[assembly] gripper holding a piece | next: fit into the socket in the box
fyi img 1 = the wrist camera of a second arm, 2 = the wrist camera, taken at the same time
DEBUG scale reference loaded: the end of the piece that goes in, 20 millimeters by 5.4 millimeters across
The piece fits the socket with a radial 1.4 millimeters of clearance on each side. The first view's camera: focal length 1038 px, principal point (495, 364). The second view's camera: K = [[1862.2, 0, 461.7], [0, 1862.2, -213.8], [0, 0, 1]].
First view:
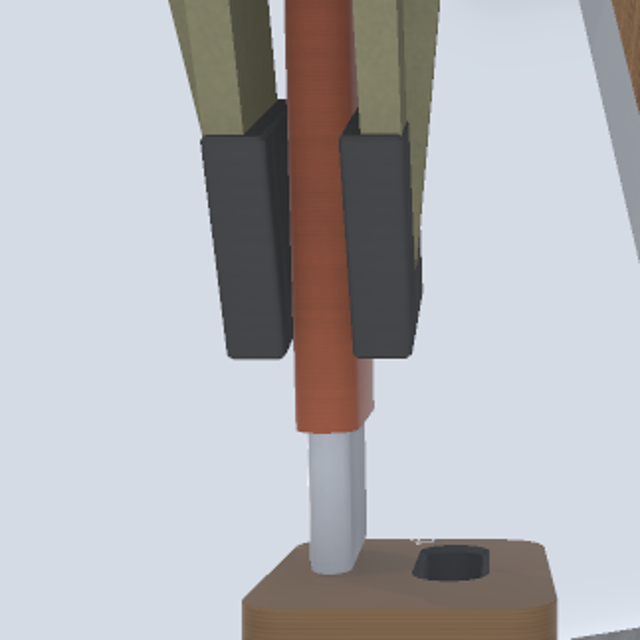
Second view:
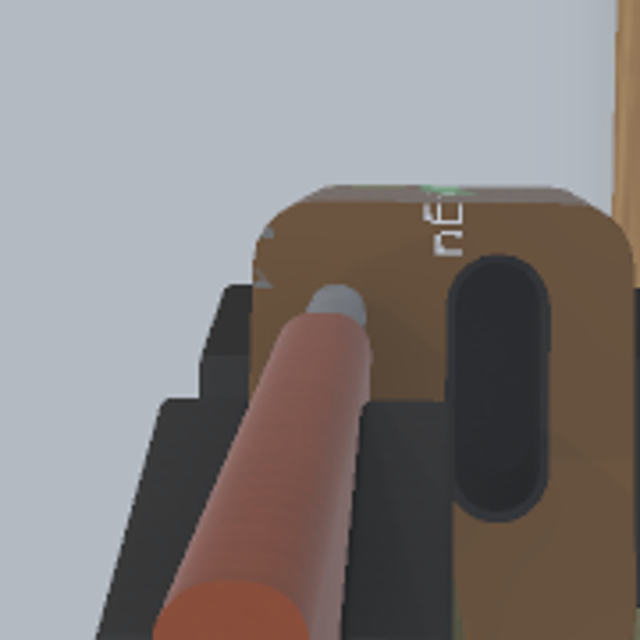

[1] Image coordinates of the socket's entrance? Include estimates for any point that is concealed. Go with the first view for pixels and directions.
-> (452, 561)
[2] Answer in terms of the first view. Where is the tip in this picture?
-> (340, 552)
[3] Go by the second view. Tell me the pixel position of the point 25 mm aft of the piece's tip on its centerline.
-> (315, 468)
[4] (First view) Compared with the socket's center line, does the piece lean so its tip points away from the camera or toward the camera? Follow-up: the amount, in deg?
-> 6 degrees away
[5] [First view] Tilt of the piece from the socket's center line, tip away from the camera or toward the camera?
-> away
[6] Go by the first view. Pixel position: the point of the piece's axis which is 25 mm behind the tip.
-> (336, 369)
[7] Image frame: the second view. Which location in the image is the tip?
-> (336, 390)
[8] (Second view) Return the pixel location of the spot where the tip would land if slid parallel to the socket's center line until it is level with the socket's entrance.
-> (336, 388)
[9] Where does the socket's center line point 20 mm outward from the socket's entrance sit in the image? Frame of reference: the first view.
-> (452, 414)
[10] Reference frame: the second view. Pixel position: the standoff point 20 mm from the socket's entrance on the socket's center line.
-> (504, 421)
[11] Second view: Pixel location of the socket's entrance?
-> (497, 387)
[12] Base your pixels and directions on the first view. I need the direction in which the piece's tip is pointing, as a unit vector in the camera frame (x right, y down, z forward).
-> [0.01, 0.99, 0.11]
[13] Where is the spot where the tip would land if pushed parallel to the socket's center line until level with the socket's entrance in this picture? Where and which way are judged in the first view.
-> (340, 561)
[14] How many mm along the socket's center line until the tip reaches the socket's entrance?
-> 1.3 mm
